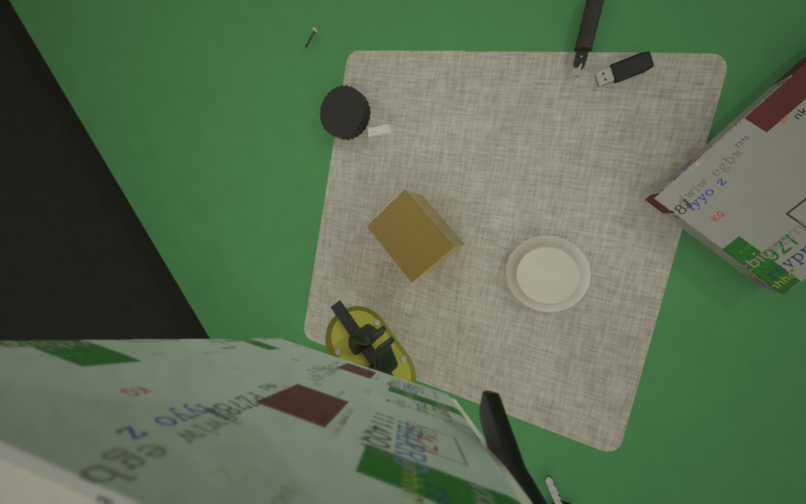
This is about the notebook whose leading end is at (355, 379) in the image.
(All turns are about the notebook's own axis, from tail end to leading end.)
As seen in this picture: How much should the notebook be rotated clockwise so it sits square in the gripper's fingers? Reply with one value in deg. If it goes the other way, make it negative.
-17
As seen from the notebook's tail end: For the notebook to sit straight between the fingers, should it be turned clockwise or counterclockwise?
counterclockwise
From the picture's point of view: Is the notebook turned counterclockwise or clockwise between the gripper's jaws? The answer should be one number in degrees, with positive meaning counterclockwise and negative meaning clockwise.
-17
